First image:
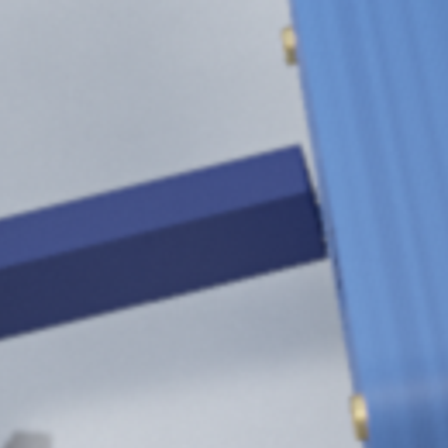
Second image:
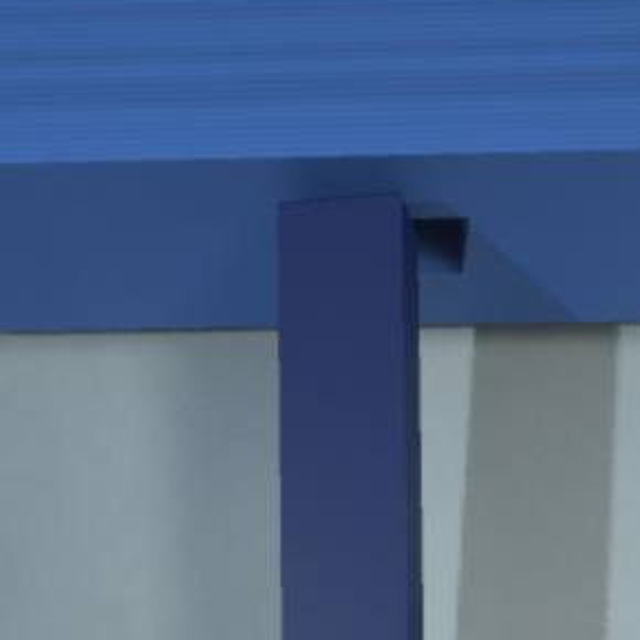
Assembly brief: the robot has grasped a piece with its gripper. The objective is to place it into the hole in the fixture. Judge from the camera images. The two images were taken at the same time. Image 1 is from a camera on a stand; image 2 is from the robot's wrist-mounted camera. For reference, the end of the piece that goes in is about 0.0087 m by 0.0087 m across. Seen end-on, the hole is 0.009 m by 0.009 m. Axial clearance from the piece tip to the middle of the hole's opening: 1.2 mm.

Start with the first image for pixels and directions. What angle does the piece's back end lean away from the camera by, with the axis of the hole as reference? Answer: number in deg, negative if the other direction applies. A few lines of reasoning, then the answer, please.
If it were straight, the piece would be seen about 89° from end-on
It's seen about 94° from end-on
Its back end leans 94 - 89 = 5° away from the camera, so its tip points toward the camera
Answer: 5
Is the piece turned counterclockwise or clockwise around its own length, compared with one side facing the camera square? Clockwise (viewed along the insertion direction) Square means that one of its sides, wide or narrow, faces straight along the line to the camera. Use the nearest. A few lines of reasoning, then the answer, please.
Across its tip, its midline runs from [305, 166] to [325, 234]
Square to the camera, that would run from [304, 158] to [326, 242]
So it's rolled about 35° clockwise
Answer: Clockwise
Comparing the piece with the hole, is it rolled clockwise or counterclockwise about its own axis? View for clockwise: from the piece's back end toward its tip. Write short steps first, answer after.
Across its tip, its midline runs from [305, 166] to [325, 234]
Matched to the hole, that would run from [305, 170] to [324, 230]
So it's rolled about 9° counterclockwise
Answer: Counterclockwise
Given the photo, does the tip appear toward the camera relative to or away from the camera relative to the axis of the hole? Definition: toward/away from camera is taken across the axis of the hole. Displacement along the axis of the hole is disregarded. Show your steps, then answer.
The first image: tip at [315, 200], hole at [338, 275]
The second image: tip at [350, 219], hole at [408, 247]
Let g be the gap along the axis, d the offset away from the first image's camera, and s the offset downward in the first image
s ≈ -7.8 mm
In the first image it looks 1.2 mm out along the axis: 1.0 g + 0.03 d = 1.2
In the second image it looks -4.2 mm across the axis (right is positive): -0.73 d + 0.69 s = -4.2
Solving: g = 1.2 mm, d = -1.6 mm
Answer: Toward
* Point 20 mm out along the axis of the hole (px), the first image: [143, 303]
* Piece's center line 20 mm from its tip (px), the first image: [125, 248]
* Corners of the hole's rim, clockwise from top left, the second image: [348, 219], [469, 217], [462, 273], [353, 275]
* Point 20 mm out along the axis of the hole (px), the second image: [410, 494]
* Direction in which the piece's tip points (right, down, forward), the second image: [-0.01, -1.00, 0.04]
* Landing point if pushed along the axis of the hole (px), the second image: [350, 203]
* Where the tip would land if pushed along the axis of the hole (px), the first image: [327, 198]
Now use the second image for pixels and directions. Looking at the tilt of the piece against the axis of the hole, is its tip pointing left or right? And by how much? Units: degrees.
0 deg
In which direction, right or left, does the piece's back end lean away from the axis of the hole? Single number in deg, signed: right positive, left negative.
0
